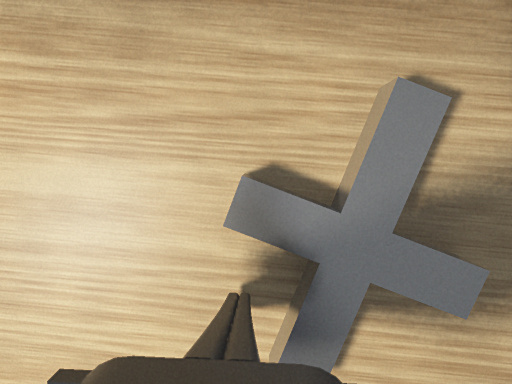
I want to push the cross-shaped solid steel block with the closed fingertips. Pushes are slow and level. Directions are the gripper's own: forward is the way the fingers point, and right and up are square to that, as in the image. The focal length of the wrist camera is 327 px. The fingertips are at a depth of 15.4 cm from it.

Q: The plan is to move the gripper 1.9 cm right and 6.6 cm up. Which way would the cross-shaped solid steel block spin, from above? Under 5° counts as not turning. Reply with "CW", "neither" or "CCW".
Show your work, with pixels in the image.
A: The push goes from (238, 304) to (286, 166).
In the image, it goes mostly up.
The center of mass is at (349, 242).
The push's line passes left of the center of mass.
Pushing up, left of the center of mass, turns it clockwise.
Answer: CW

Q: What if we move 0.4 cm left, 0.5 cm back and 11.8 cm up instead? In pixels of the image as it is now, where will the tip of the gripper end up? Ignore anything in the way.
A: (236, 39)
